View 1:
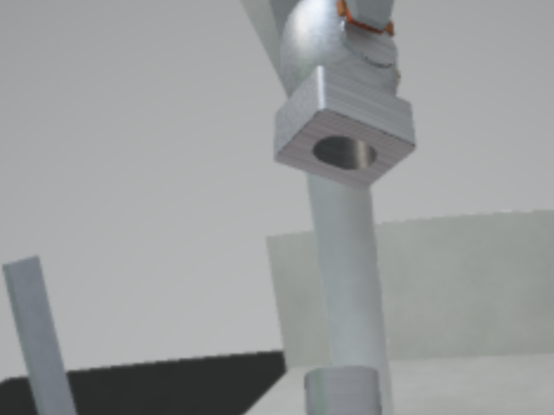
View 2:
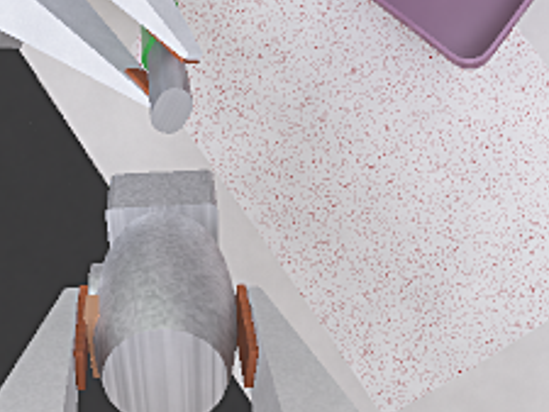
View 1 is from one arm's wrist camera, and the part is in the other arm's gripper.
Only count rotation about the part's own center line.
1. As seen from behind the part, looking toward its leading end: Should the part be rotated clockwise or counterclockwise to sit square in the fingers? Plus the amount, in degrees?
clockwise, 4.4°
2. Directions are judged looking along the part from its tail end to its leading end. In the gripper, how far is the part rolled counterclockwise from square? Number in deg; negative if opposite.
+4.4
